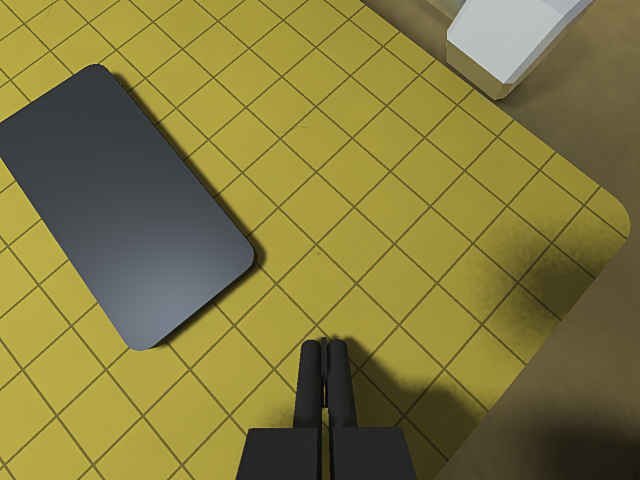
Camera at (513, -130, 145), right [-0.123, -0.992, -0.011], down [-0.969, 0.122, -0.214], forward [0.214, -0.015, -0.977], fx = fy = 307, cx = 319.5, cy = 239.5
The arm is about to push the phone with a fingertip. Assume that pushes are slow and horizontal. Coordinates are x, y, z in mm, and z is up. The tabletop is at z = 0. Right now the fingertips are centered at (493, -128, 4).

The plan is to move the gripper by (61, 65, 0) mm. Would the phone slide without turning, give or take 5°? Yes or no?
Yes

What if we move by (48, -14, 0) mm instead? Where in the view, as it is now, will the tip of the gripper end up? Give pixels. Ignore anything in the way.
(341, 242)

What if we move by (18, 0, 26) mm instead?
(317, 313)

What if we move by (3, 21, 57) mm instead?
(239, 386)
